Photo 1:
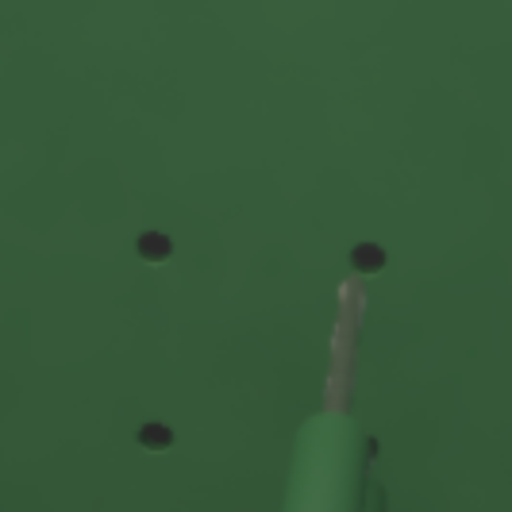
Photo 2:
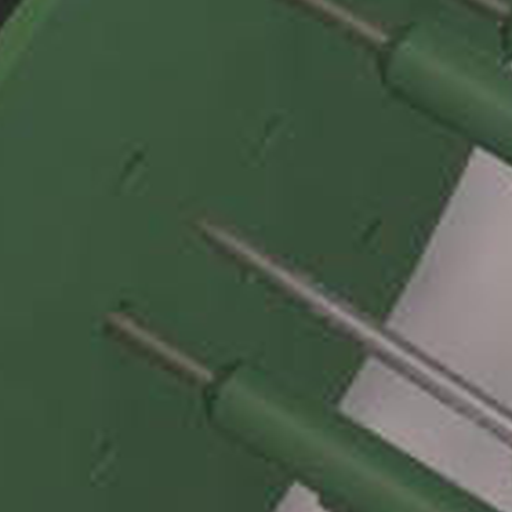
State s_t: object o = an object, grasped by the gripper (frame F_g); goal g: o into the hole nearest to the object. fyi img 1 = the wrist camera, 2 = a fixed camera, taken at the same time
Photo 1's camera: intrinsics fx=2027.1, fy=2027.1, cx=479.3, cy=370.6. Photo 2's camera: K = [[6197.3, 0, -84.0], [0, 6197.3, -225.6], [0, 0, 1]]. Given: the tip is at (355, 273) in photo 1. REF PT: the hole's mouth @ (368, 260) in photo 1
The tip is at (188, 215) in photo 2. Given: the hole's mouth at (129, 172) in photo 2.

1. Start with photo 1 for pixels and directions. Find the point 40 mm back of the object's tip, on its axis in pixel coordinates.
(328, 472)
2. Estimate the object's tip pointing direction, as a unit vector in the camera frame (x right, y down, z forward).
[0.01, -0.48, 0.88]
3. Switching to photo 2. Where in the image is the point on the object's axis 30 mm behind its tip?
(495, 418)
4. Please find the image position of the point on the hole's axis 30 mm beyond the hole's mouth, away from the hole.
(437, 361)
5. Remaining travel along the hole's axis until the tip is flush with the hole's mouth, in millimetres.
6 mm
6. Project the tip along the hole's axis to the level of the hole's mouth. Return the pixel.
(122, 175)
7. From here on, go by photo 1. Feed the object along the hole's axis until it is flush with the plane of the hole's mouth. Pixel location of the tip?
(358, 250)
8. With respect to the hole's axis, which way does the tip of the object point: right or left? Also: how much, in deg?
0°
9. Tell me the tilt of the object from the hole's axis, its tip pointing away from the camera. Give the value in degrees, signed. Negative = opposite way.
-3
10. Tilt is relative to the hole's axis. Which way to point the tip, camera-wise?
Away from the camera.
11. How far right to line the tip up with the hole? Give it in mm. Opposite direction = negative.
1
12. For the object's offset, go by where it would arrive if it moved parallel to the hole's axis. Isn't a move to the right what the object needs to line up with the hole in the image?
Yes
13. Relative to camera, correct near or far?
Far
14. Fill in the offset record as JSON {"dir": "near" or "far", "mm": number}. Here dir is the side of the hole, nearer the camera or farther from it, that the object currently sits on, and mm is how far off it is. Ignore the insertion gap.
{"dir": "near", "mm": 1}
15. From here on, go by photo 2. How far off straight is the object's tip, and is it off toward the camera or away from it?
3°, toward the camera
